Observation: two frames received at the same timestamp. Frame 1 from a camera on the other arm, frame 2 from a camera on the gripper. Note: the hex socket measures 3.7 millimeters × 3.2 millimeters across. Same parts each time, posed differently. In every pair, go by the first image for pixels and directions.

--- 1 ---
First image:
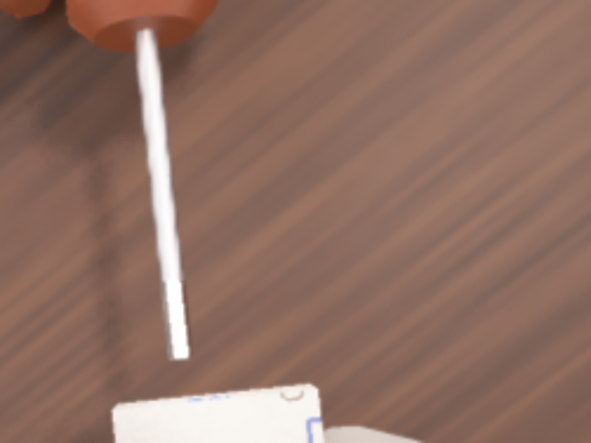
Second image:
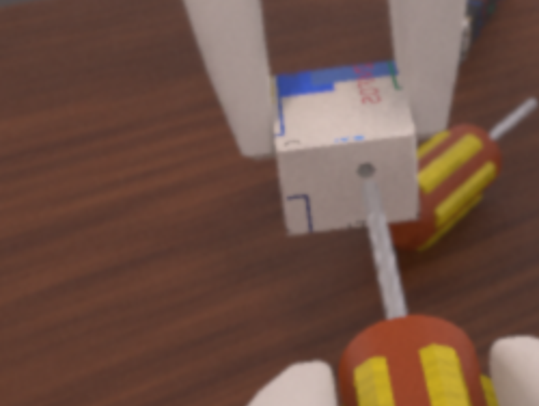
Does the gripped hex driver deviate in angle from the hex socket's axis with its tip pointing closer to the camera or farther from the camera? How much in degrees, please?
0°
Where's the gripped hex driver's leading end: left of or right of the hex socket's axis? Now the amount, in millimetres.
0.0 mm
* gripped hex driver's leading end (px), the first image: (181, 359)

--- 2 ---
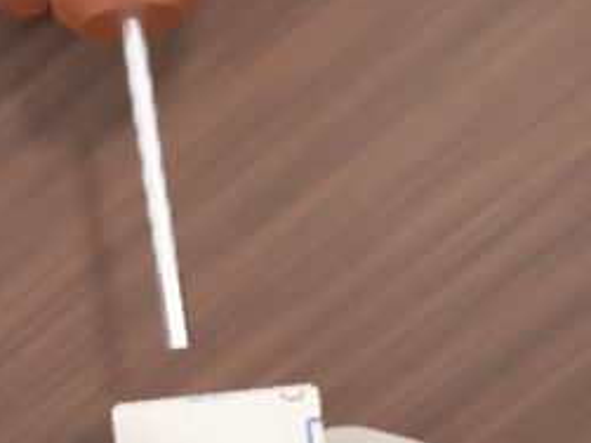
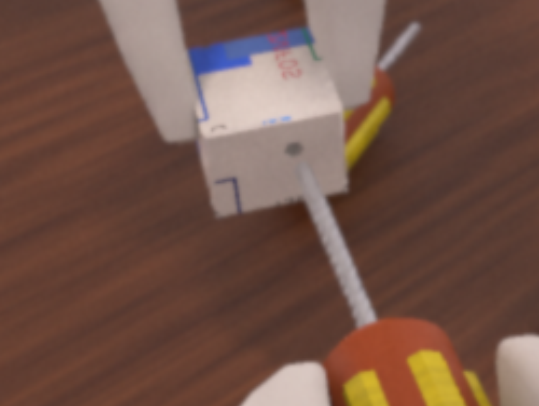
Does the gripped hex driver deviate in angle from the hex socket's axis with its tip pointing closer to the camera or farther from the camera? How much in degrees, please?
0°
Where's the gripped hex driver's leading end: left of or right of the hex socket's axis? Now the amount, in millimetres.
0.0 mm
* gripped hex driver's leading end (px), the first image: (179, 348)
